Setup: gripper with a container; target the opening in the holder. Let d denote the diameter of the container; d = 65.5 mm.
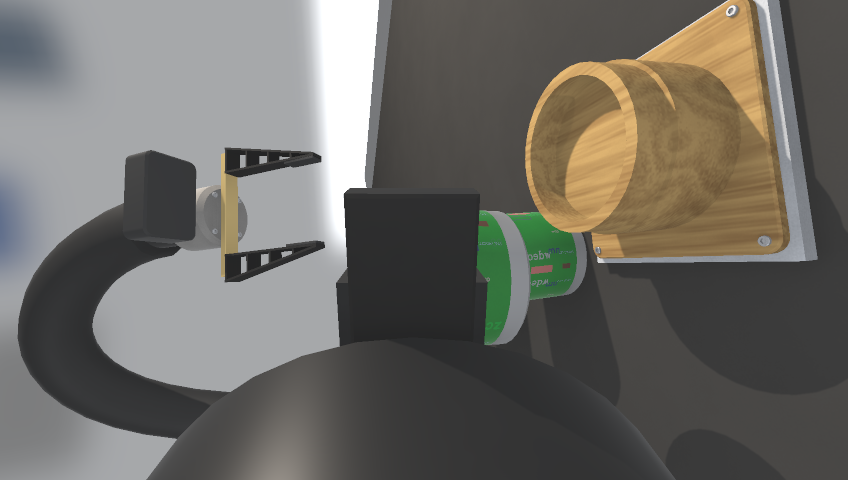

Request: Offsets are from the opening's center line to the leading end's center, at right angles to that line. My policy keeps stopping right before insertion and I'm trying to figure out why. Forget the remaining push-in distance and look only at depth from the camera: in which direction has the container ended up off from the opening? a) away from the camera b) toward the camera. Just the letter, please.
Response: a
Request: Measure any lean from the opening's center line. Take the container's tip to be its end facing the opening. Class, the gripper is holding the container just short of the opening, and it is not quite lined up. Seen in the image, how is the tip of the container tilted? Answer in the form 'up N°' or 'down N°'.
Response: down 5.0°
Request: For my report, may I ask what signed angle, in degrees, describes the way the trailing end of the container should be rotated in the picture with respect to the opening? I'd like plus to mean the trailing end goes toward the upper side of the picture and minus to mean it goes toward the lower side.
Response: -5.0°
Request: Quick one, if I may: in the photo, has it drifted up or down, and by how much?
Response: Down, 58.6 mm
